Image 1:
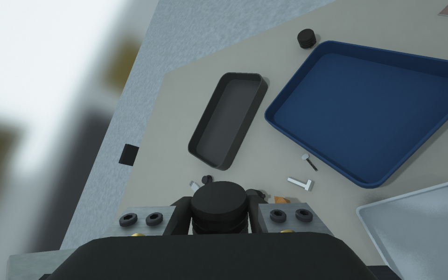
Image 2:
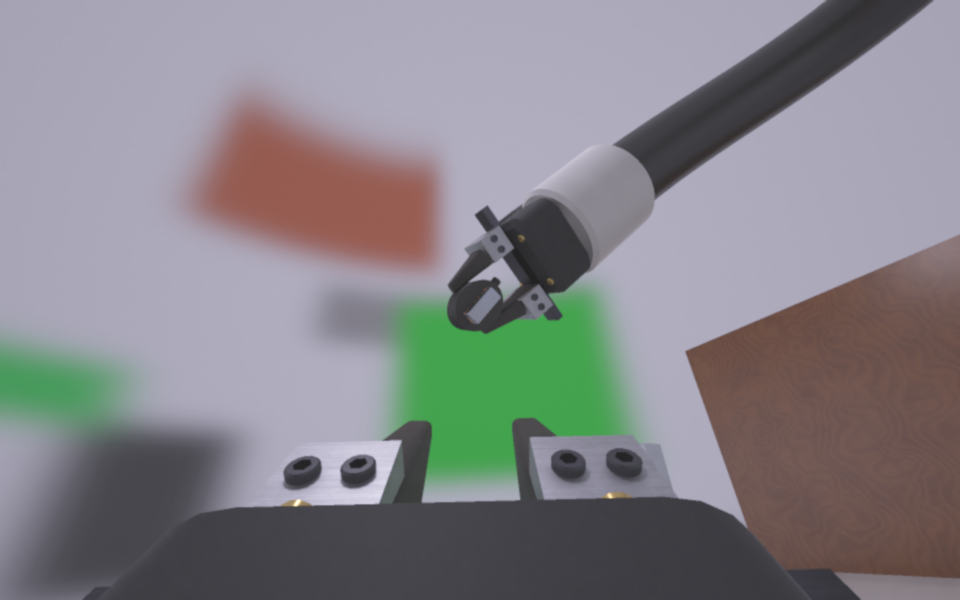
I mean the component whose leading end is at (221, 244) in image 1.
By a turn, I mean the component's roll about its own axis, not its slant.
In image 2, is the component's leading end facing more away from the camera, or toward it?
toward
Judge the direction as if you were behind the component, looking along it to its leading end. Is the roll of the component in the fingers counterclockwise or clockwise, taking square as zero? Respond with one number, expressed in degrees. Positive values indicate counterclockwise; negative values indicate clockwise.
-9
